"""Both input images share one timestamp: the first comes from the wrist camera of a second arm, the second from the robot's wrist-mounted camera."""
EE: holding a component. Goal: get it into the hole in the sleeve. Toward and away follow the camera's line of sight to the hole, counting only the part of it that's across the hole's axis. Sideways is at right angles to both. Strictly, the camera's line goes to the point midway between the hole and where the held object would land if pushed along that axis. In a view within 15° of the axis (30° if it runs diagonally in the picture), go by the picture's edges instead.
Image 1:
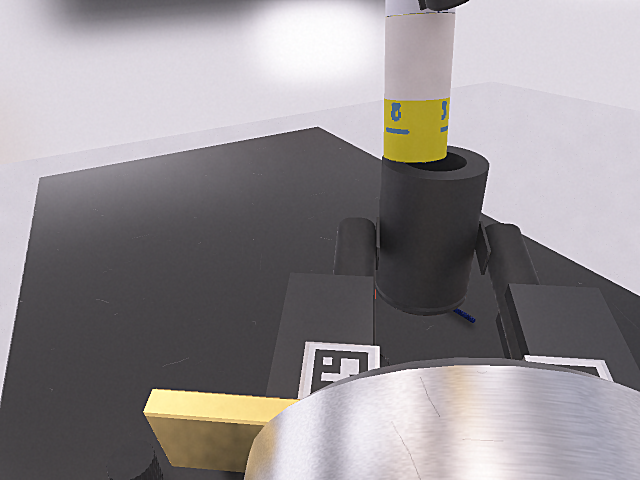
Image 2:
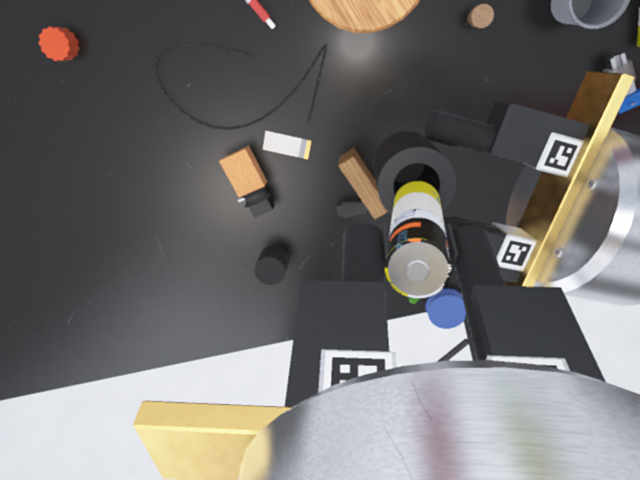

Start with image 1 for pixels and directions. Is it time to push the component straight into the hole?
Not yet. Swing the component's tail end 3.1° right and 6.5° to the near side, pivoting on its tip. Move the component 6 mm right and 3 mm to the far side. Then slide it straight in.
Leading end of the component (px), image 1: [414, 156]
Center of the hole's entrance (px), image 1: [434, 160]
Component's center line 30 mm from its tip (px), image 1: [418, 46]
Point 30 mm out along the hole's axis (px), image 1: [446, 53]
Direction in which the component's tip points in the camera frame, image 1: [0.04, 0.92, 0.38]
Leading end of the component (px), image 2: [416, 202]
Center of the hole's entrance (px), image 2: [416, 185]
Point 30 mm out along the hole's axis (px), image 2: [428, 207]
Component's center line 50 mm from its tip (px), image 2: [417, 249]
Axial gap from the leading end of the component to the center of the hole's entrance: 2 mm
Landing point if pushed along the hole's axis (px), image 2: [416, 201]
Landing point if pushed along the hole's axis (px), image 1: [413, 162]
